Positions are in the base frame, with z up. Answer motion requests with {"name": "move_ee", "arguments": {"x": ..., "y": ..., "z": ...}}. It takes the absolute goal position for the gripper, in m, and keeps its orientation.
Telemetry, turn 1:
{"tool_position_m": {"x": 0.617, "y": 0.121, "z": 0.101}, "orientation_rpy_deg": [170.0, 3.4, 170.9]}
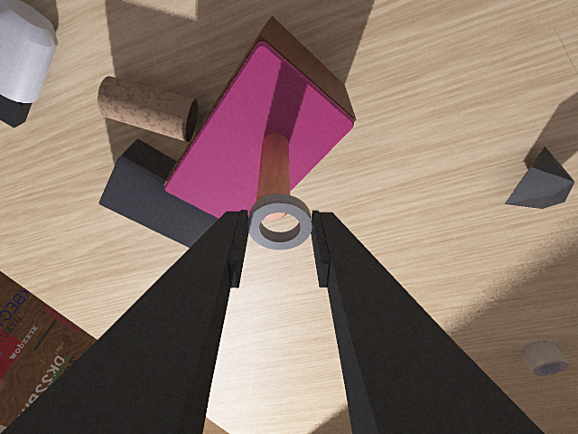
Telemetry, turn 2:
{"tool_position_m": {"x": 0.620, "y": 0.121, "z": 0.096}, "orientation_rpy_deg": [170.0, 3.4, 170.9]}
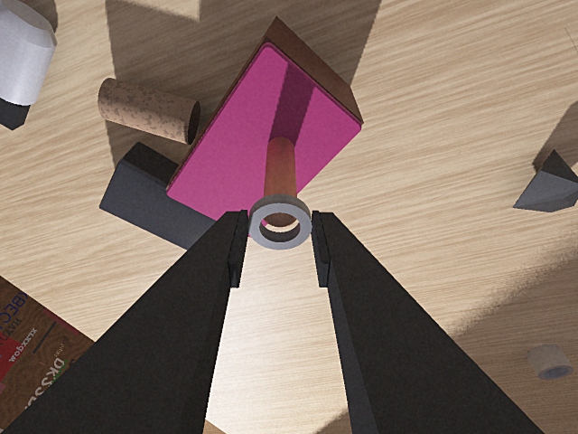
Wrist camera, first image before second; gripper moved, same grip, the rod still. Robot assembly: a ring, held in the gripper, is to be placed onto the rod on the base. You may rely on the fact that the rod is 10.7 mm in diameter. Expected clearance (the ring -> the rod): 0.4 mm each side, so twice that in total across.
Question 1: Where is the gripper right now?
{"x": 0.620, "y": 0.121, "z": 0.096}
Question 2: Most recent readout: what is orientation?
[170.0, 3.4, 170.9]
